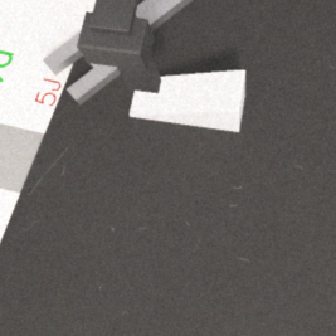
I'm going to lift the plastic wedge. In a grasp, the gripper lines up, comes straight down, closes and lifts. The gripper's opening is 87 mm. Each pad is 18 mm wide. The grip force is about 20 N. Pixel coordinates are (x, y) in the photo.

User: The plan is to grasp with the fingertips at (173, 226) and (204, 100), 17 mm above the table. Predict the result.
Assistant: A finger hits the plastic wedge on the way in.
